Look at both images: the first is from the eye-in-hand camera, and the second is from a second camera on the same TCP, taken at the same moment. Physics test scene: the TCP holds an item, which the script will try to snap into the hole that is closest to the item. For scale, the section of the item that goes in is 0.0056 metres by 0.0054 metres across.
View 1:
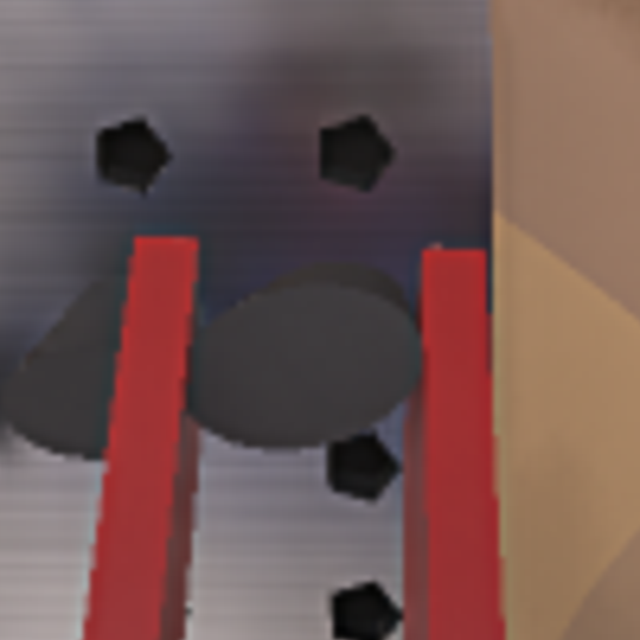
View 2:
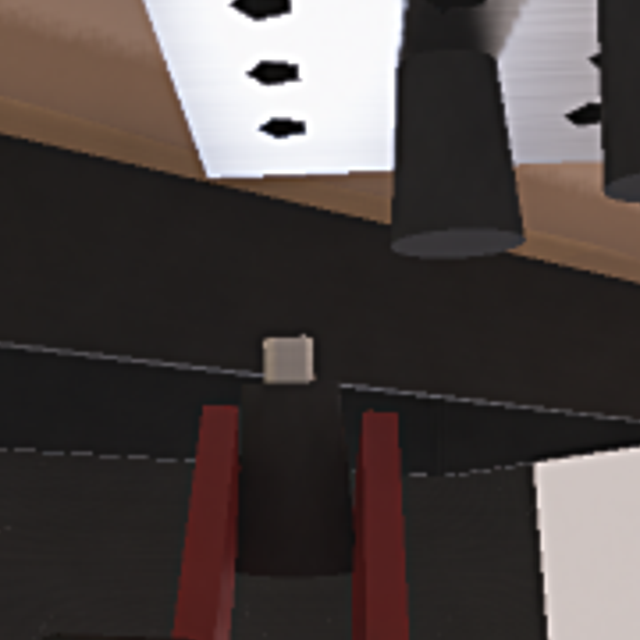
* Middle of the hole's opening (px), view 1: (354, 154)
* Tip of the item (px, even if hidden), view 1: (330, 306)
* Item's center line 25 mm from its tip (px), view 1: (301, 364)
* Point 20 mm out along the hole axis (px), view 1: (341, 219)
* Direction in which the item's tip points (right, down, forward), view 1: [0.08, 0.00, 1.00]
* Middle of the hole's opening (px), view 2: (283, 128)
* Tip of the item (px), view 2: (288, 338)
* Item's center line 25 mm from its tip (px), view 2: (295, 559)
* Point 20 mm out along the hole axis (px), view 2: (286, 279)
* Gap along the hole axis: 28.3 mm
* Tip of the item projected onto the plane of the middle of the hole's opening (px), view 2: (284, 113)
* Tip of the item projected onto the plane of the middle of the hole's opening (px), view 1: (350, 200)
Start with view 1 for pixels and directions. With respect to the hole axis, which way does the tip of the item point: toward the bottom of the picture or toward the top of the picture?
Down
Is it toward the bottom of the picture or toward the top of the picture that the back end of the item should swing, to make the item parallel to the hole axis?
Down
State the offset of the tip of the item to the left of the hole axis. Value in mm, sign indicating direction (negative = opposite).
0.3
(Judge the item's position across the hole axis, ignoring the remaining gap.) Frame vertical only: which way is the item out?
Toward the bottom
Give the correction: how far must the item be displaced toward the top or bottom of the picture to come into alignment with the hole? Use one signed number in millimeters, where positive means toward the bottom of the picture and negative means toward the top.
-4.0 mm
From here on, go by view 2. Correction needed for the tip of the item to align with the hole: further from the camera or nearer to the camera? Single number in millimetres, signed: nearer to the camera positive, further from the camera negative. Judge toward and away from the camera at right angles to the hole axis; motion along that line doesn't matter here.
-4.0
